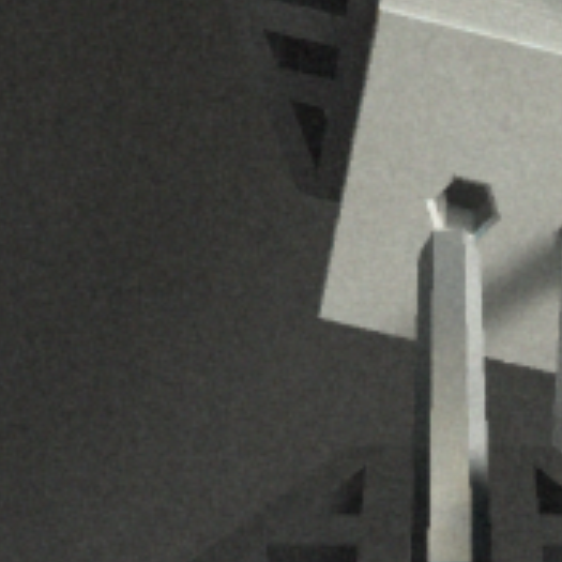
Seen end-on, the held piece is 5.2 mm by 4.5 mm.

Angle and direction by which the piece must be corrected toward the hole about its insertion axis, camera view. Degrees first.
13° clockwise

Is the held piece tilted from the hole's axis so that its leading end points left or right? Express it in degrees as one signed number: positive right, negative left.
-5

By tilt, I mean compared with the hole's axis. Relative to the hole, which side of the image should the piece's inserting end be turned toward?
Right

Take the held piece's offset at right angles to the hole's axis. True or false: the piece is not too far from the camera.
True
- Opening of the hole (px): [463, 209]
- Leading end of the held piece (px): [449, 252]
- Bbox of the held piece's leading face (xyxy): [420, 227, 477, 276]
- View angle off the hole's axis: 25 deg
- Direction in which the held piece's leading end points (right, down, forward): [0.01, -0.61, 0.80]
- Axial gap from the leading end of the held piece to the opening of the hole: 21.9 mm
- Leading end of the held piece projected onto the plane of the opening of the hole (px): [467, 149]
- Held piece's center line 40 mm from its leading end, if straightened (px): [401, 524]
